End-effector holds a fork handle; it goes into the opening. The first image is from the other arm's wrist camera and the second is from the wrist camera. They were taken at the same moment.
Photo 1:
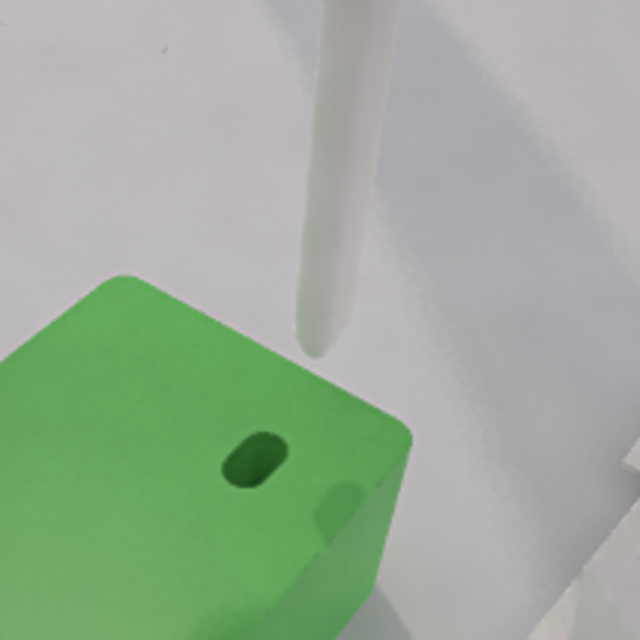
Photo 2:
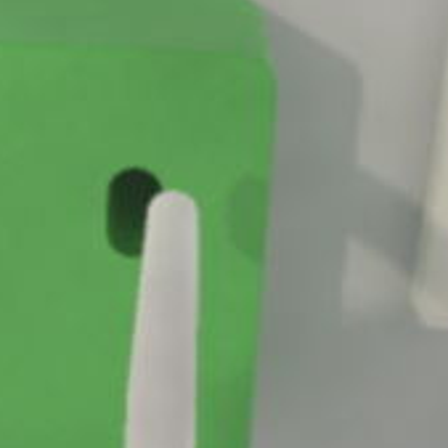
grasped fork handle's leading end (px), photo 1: (320, 343)
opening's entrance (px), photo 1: (255, 459)
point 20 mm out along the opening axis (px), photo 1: (262, 365)
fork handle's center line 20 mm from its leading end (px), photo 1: (336, 218)
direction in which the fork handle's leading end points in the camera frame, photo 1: [-0.02, 0.60, 0.80]
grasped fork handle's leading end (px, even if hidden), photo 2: (174, 224)
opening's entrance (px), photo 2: (134, 213)
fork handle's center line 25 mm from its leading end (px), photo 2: (168, 305)
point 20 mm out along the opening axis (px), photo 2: (128, 266)
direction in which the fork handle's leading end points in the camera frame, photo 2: [0.03, -0.47, 0.88]
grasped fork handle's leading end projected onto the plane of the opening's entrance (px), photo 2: (175, 168)
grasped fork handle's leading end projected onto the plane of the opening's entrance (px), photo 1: (306, 450)

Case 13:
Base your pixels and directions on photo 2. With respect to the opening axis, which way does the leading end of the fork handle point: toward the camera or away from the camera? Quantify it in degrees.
toward, 0.2 deg

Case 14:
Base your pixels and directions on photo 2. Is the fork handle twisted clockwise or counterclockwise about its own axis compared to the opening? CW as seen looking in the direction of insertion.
counterclockwise

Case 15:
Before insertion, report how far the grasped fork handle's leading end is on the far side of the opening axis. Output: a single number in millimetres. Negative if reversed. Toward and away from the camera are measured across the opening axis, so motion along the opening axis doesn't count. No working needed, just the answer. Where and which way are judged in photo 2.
-6.3

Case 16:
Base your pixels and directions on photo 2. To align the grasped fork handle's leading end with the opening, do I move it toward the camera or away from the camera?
away

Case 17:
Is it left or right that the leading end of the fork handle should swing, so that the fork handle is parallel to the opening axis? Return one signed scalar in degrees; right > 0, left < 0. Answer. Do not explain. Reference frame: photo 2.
-0.7

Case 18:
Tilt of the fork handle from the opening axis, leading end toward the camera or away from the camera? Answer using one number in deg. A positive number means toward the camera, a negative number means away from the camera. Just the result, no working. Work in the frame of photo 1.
0.2
